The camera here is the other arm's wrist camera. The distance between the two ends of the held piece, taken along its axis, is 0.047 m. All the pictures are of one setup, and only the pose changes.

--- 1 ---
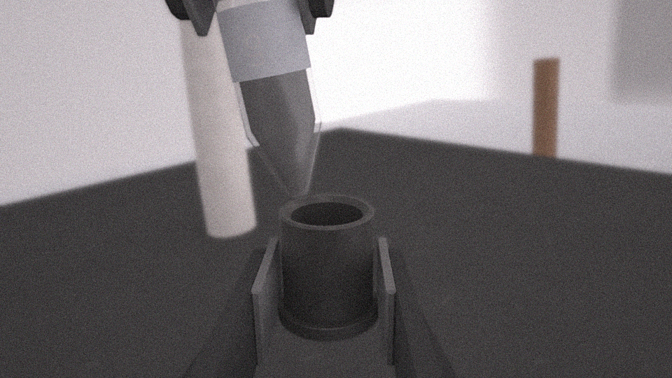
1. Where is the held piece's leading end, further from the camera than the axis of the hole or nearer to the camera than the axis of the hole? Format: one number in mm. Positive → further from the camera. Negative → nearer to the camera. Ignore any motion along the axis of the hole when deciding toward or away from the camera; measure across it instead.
-6.6
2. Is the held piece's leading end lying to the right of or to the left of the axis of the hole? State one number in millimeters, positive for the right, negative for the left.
-5.6
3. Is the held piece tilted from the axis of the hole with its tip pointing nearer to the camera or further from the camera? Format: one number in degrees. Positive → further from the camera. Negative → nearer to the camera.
-2
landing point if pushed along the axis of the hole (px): [299, 222]
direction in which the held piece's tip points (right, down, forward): [0.18, 0.94, 0.29]

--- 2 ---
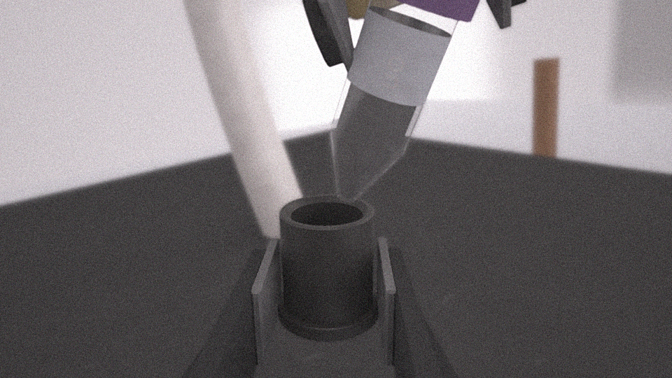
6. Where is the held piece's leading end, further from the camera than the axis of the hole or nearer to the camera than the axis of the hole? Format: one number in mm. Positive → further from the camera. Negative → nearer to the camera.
-6.2
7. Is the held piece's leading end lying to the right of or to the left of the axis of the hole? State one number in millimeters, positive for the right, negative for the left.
4.0
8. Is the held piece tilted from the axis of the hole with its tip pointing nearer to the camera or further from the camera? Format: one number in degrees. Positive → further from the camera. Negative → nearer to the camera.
11
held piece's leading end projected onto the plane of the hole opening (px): [346, 220]
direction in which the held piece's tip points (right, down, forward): [-0.29, 0.83, 0.47]

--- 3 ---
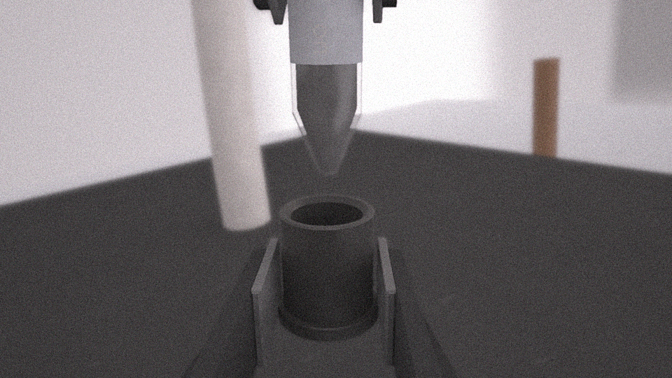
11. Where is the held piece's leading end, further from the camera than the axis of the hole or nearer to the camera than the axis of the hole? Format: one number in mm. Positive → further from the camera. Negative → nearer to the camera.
3.0
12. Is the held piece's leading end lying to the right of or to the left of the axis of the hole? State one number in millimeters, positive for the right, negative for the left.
0.4
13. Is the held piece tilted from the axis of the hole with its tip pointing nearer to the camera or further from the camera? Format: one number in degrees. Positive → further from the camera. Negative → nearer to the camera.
0
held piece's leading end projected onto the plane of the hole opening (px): [328, 204]
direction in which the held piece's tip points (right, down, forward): [0.01, 0.95, 0.33]

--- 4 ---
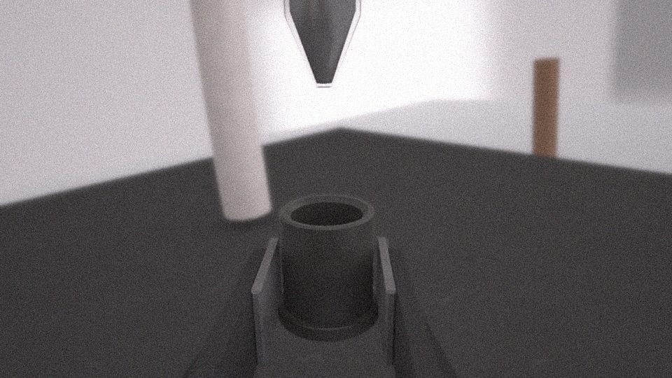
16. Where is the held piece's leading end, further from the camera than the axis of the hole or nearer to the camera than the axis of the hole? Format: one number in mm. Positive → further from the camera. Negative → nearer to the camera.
0.0
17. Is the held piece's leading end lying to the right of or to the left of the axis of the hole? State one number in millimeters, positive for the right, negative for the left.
0.0
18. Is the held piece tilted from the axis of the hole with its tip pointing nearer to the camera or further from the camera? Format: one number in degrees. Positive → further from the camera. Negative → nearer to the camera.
0
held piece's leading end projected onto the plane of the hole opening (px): [326, 209]
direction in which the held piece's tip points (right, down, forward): [0.01, 0.95, 0.32]

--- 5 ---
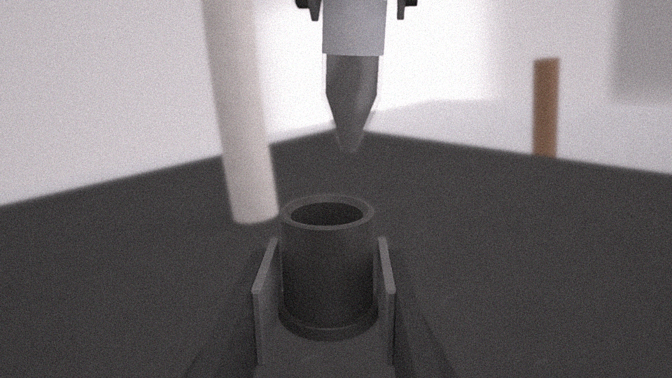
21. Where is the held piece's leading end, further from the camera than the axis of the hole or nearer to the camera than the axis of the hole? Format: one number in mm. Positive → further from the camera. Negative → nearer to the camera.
18.9
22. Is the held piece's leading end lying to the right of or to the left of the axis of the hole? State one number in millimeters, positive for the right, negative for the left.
5.2
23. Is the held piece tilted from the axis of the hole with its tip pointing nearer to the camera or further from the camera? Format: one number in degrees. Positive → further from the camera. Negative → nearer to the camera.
0
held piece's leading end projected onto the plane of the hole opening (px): [348, 181]
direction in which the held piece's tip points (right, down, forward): [-0.03, 0.95, 0.32]
